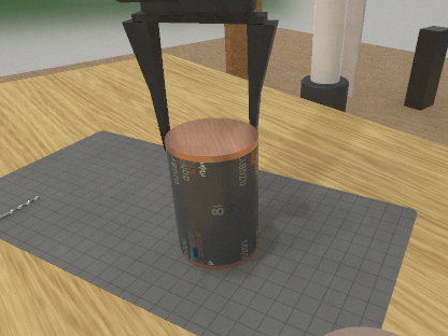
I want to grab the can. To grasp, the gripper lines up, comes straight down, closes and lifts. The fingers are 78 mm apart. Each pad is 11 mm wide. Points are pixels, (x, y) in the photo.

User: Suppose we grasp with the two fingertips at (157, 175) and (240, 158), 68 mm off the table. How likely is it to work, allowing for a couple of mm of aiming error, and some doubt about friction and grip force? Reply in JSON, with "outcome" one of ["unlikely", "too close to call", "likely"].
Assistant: {"outcome": "too close to call"}
